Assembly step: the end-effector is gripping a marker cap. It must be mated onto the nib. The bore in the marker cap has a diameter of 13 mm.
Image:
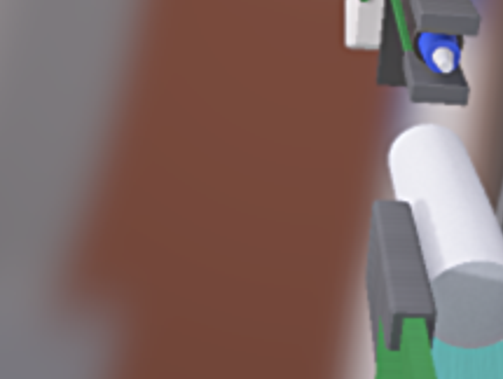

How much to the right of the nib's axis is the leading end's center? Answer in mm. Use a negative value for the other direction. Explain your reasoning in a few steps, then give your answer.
Leading end at (427, 158), nib at (446, 66)
Gap along the axis ≈ 45.9 mm
Pushed straight on, it lands at (407, 64)
Its miss has a component of 37.2 px to the left
Scale that way ≈ 3.54 px/mm
Offset = 37.2 / 3.54 = 10.5 mm
So: -10.5

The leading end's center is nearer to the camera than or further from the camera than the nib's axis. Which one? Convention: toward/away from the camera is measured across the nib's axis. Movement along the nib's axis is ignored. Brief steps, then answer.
Leading end at (427, 158), nib at (446, 66)
Gap along the axis ≈ 45.9 mm
Pushed straight on, it lands at (407, 64)
Its miss has a component of 11.9 px nearer to the camera
Scale that way ≈ 3.19 px/mm
Offset = 11.9 / 3.19 = 3.7 mm
So: Nearer

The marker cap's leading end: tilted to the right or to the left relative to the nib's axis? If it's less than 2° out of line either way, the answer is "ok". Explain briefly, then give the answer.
Leading end at (427, 158)
30 mm back along its center line: (459, 258)
If it were straight, that would be at (449, 262)
The difference has a component of 10.7 px to the right
At about 6.0 px/mm, that's 10.7 / 6.0 = 1.8 mm
Its rear end leans asin(1.8 / 30) = 3° that way, so its leading end points to the left
So: Left
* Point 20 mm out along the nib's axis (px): (458, 101)
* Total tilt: 3°
